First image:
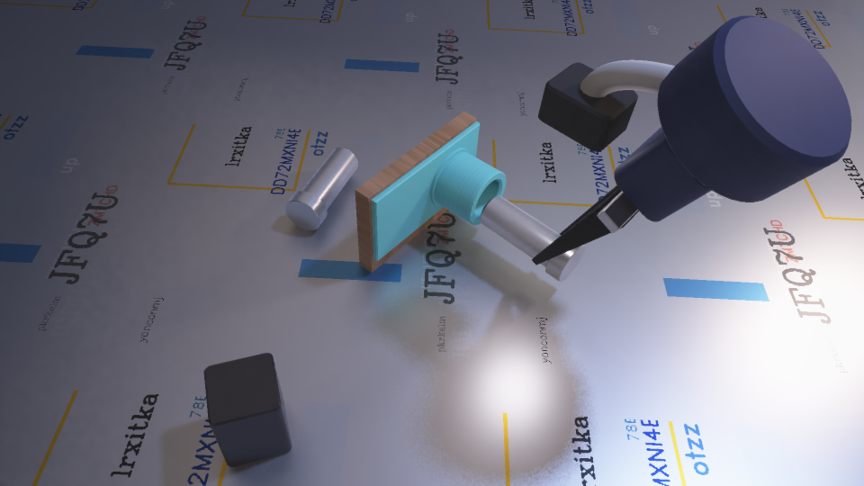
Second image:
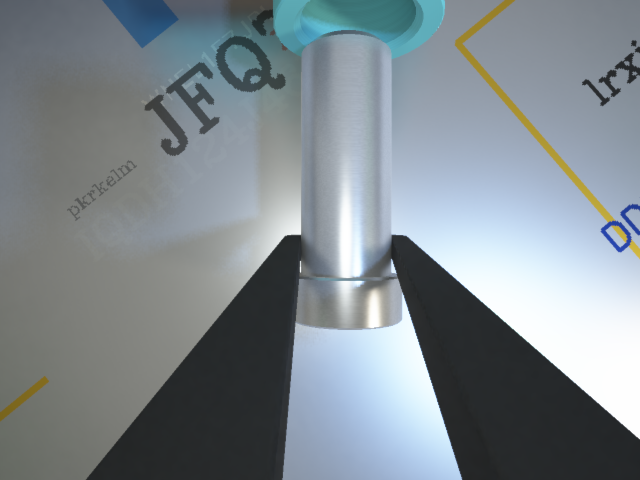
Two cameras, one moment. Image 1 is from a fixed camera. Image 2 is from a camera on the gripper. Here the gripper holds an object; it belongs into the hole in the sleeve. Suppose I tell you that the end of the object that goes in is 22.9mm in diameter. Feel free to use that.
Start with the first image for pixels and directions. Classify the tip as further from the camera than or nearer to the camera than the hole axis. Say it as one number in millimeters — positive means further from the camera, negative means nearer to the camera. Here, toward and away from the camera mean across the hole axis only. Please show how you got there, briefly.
The first image: tip at [488, 208], hole at [488, 199]
The second image: tip at [346, 49], hole at [357, 27]
Let g be the gap along the axis, d the offset away from the first image's camera, and s the offset downward in the first image
s ≈ 5.3 mm
In the first image it looks 3.3 mm out along the axis: 0.93 g + 0.38 d = 3.3
In the second image it looks -3.1 mm across the axis (right is positive): 0.58 d - 0.82 s = -3.1
Solving: g = 2.7 mm, d = 2.1 mm
=> 2.1
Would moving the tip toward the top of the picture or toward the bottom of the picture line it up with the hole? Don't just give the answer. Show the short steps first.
Tip at [488, 208], hole at [488, 199]
Gap along the axis ≈ 2.8 mm
Pushed straight in, it lands at [485, 206]
Its miss has a component of 7.8 px toward the bottom of the picture
Scale that way ≈ 1.47 px/mm
Offset = 7.8 / 1.47 = 5.3 mm
=> up
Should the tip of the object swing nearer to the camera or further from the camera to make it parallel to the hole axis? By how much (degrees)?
1° further
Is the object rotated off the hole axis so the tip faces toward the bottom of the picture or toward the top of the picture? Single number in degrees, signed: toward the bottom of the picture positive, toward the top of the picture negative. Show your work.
Tip at [488, 208]
50 mm back along its center line: [548, 248]
If it were straight, that would be at [550, 244]
The difference has a component of 3.6 px toward the bottom of the picture
At about 1.54 px/mm, that's 3.6 / 1.54 = 2.3 mm
Its back end leans asin(2.3 / 50) = 3° that way, so its tip points toward the top of the picture
=> -3
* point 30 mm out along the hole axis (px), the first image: [524, 220]
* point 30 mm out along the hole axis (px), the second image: [361, 148]
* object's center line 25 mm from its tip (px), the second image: [345, 146]
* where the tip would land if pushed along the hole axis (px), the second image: [345, 38]
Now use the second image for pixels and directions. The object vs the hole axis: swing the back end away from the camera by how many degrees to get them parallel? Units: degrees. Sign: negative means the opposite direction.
-2
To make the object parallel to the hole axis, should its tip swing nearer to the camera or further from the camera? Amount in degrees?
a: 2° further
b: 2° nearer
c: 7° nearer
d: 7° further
a
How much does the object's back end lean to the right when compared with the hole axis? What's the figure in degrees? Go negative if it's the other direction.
-2
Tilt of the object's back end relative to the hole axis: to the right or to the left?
left
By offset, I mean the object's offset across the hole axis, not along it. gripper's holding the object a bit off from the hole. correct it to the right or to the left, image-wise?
to the right
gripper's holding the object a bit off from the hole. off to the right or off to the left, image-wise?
to the left
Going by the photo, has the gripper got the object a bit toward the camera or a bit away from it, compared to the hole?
A bit away from the camera, 4.8 mm.
